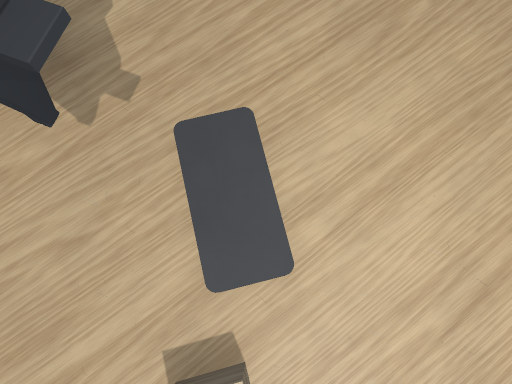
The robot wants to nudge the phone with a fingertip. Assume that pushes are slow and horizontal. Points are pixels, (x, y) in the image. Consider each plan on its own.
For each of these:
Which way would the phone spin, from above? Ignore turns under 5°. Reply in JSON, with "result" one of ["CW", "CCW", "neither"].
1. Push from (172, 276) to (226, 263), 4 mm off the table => {"result": "CCW"}
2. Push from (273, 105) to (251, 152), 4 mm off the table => {"result": "CCW"}
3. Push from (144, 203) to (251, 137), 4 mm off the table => {"result": "CW"}
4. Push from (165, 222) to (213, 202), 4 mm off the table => {"result": "neither"}
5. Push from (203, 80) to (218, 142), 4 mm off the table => {"result": "neither"}
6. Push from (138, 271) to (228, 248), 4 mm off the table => {"result": "CCW"}
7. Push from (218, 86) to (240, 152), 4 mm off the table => {"result": "CW"}
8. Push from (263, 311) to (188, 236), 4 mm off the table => {"result": "CW"}
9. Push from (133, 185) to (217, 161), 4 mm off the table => {"result": "CW"}
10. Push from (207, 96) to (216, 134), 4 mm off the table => {"result": "neither"}
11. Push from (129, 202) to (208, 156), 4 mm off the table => {"result": "CW"}
